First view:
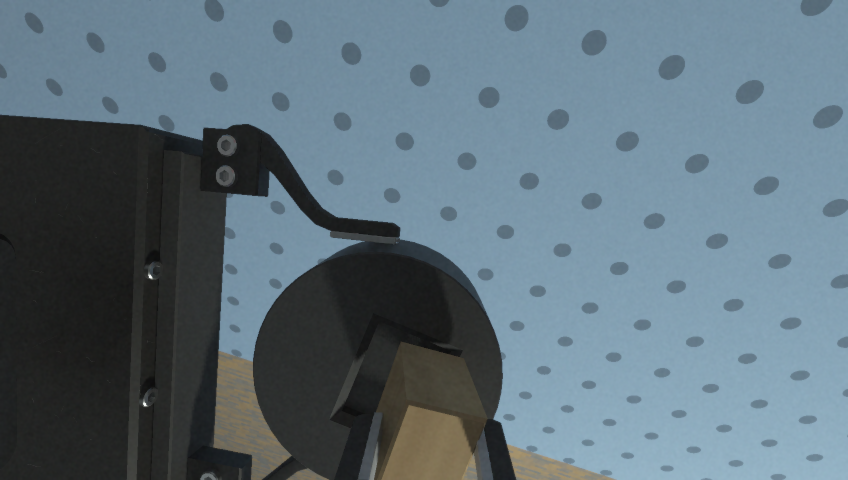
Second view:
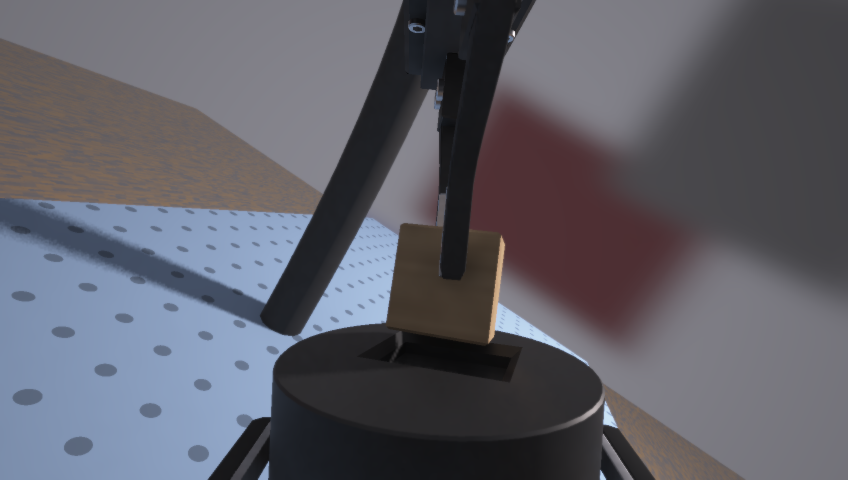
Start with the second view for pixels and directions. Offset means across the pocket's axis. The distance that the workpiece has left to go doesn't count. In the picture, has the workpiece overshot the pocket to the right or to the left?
It has overshot to the left.

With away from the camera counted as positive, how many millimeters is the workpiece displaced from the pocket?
5.3 mm

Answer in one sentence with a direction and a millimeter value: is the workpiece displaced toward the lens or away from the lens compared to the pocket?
It is displaced 5.3 mm away from the lens.

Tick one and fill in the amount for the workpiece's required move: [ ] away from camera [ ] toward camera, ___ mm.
Toward camera, 5.3 mm

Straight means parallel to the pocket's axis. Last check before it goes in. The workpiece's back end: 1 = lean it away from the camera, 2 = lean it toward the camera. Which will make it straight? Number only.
2

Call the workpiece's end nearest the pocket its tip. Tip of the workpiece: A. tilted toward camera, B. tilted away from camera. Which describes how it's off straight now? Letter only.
A

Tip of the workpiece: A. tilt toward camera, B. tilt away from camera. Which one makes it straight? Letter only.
B

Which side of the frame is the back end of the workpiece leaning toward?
Right

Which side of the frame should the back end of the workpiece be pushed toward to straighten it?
Left

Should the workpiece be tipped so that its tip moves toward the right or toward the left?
Its tip should move toward the right.
